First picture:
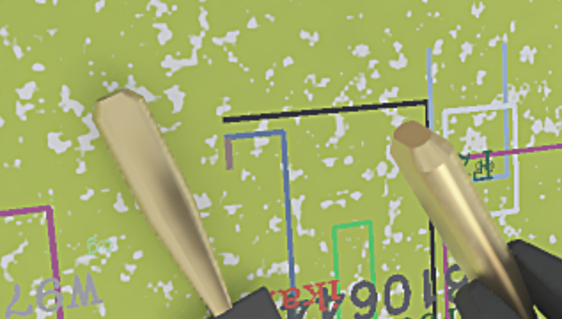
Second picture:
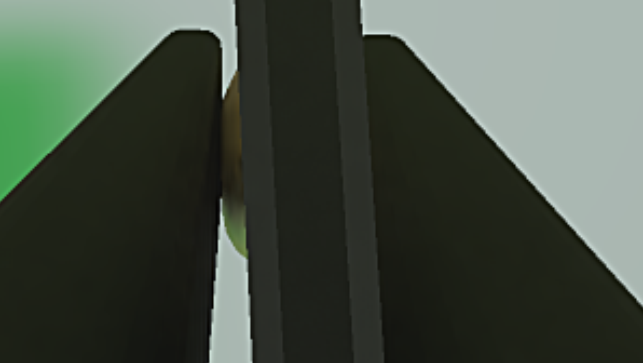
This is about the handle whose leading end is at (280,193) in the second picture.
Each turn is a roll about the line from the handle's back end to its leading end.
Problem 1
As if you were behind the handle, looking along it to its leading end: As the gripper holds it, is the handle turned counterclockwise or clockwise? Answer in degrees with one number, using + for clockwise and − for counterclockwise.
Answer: -5
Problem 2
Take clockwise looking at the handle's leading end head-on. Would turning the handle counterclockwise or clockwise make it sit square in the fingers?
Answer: counterclockwise
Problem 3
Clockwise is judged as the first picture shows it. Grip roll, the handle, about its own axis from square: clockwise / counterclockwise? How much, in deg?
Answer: 5° clockwise
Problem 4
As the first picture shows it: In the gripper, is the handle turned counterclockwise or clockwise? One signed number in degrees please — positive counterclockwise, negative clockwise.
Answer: -5
